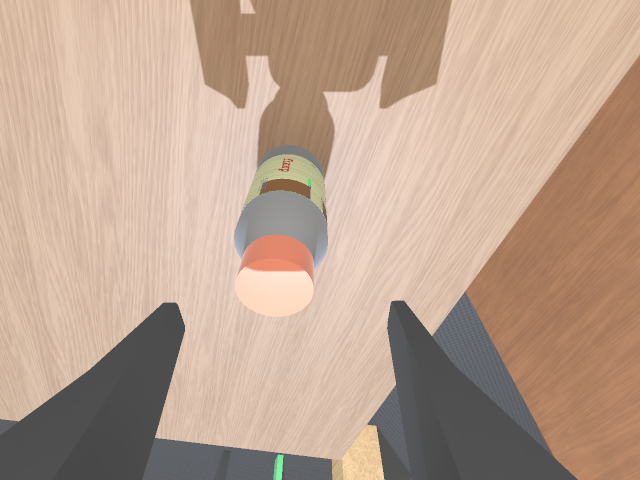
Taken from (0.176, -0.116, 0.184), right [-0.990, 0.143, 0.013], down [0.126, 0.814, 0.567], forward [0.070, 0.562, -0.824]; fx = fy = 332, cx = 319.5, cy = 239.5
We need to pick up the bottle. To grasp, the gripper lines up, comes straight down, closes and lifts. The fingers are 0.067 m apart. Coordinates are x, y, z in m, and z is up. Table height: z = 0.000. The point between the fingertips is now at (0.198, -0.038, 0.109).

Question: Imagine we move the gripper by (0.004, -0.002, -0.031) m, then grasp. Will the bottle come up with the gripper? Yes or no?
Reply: Yes

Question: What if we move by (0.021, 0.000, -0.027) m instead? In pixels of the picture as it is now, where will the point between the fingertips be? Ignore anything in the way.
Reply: (238, 269)

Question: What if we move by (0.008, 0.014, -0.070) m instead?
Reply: (286, 234)
